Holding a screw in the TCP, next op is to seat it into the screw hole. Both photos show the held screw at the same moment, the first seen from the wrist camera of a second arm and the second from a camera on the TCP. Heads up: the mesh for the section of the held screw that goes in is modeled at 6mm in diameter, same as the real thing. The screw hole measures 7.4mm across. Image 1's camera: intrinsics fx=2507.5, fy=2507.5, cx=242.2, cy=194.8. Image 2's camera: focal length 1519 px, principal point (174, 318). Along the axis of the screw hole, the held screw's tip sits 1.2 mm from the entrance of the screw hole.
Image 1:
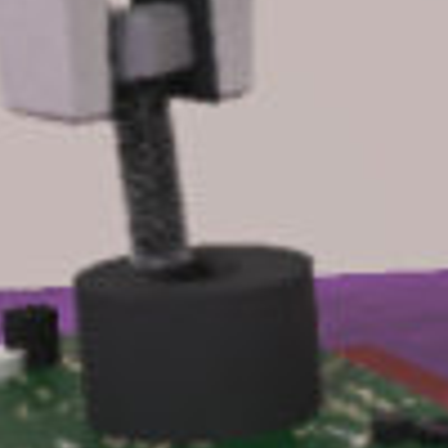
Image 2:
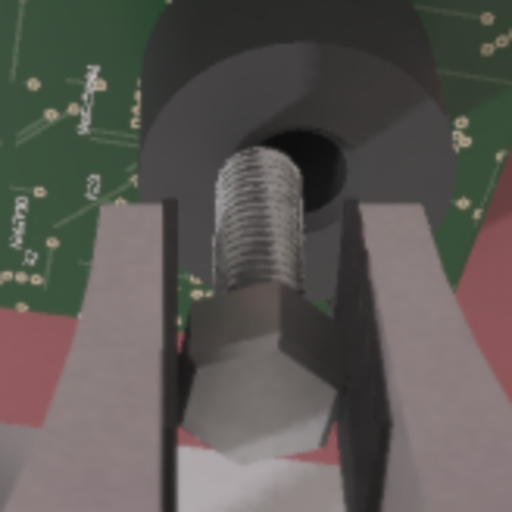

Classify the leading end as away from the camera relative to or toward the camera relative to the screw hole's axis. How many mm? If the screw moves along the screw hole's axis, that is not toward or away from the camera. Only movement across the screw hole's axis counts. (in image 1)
Toward, 0.6 mm

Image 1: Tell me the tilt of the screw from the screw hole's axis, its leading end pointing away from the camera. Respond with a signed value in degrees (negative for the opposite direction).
0

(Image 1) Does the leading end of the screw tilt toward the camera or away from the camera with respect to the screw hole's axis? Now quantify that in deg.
0 deg

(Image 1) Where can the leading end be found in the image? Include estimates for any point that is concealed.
(161, 260)

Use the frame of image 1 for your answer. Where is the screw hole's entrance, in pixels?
(193, 269)

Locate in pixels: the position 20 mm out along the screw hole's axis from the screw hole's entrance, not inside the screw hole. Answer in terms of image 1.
(175, 58)

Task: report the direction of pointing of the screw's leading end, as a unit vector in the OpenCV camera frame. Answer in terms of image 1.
[0.12, 0.97, 0.19]

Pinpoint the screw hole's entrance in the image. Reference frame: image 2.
(296, 181)

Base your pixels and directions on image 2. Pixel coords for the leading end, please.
(258, 180)

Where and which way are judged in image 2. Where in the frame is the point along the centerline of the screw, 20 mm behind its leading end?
(258, 368)

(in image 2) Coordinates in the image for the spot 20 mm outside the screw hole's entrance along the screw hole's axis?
(316, 372)

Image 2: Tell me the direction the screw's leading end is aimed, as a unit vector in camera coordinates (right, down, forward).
[0.04, -0.63, 0.77]

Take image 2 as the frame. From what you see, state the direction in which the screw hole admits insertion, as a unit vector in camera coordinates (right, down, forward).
[0.00, -0.65, 0.76]

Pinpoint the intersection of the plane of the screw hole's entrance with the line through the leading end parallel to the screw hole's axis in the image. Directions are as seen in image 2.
(258, 170)

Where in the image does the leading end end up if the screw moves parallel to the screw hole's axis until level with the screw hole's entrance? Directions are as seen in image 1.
(162, 273)
